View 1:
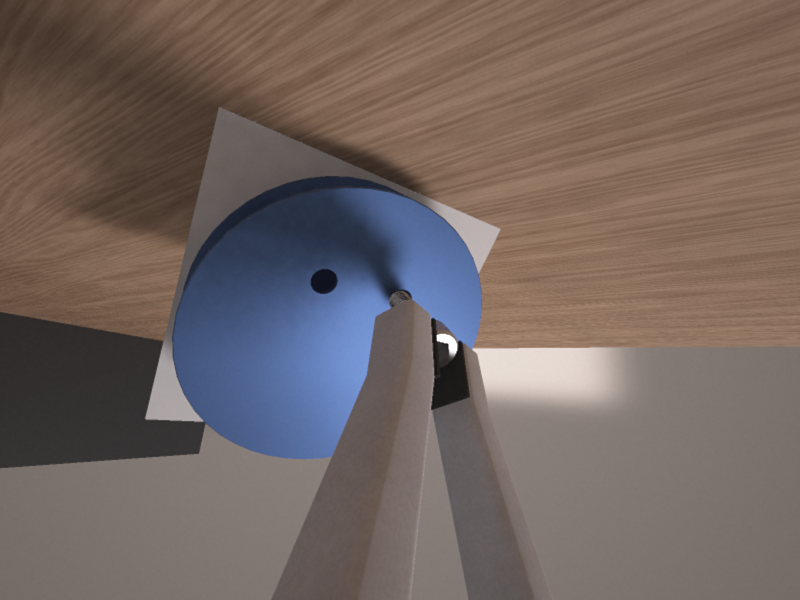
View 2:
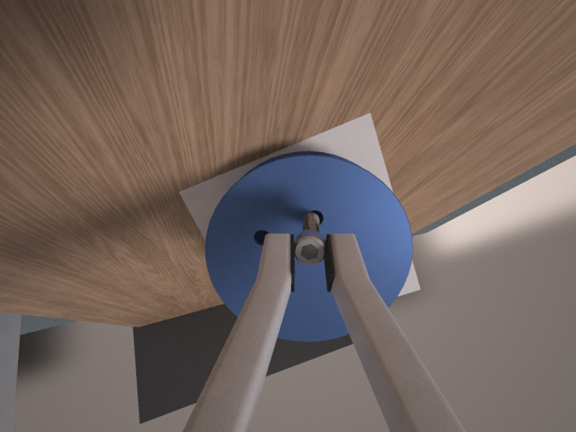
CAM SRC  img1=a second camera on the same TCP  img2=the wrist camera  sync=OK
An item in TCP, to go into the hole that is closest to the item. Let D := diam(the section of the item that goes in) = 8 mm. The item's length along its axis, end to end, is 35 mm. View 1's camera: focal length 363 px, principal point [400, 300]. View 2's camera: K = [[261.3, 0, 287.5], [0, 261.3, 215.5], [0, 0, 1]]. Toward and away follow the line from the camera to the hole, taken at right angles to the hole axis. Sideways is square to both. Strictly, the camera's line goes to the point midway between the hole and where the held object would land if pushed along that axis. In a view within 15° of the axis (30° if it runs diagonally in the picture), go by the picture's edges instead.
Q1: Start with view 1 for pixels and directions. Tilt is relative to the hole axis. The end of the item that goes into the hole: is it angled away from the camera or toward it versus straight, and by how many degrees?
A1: Away from the camera, 4.4°

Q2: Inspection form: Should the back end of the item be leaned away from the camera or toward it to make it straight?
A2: The back end should be leaned 4.4° away from the camera.

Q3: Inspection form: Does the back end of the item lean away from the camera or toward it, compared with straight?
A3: The back end leans 4.4° toward the camera.

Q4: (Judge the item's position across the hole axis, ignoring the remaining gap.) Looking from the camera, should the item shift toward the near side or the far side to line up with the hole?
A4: Far side

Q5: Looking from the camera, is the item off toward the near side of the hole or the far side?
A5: Near side
